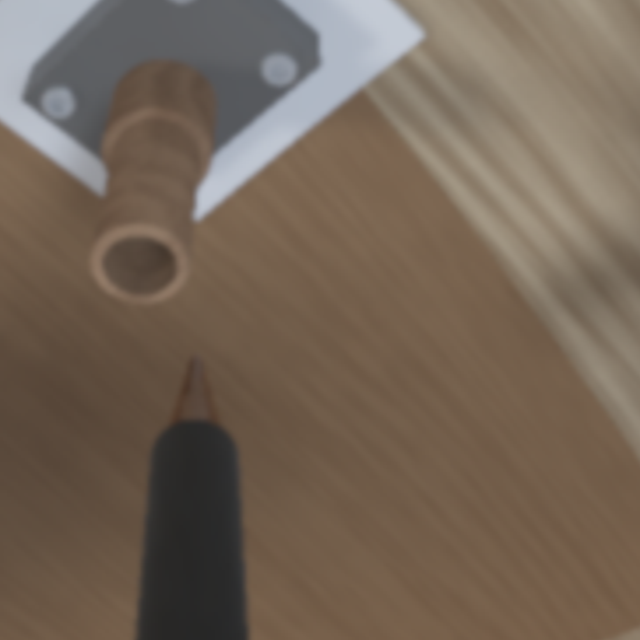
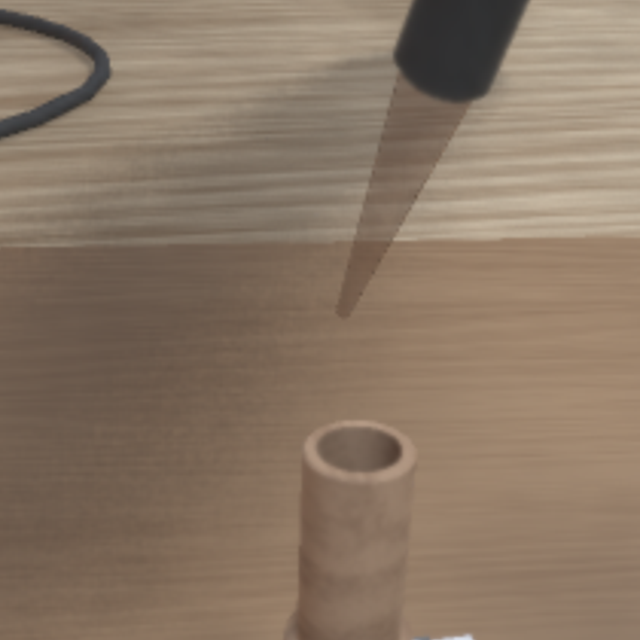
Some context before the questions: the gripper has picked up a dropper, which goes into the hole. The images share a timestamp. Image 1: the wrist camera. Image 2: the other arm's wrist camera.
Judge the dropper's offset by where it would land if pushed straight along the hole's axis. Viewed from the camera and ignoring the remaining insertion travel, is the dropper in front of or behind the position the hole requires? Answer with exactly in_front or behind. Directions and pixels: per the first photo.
in_front
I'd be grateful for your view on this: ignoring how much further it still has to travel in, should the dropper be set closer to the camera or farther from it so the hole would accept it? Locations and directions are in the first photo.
farther
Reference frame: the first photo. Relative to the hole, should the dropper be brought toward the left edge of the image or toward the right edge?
It should be brought toward the left edge.
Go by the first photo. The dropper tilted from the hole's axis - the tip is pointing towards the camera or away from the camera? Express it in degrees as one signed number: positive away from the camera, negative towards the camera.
20
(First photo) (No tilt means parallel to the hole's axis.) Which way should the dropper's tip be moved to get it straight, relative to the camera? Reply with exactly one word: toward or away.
toward
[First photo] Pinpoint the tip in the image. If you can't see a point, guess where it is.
[196, 360]
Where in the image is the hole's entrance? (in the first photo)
[139, 266]
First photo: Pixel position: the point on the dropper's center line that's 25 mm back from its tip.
[195, 430]
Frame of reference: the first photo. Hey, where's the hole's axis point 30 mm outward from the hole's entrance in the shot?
[121, 390]
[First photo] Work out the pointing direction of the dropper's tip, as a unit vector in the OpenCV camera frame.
[0.00, -0.51, 0.86]
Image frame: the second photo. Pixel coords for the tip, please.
[342, 313]
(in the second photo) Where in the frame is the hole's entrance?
[359, 448]
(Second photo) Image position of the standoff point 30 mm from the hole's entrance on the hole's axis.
[371, 245]
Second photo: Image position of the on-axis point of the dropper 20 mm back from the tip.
[397, 177]
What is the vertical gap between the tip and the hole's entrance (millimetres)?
25.6
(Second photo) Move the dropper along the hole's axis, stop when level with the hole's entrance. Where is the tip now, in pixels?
[334, 488]
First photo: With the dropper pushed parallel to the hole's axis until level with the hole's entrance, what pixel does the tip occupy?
[205, 256]
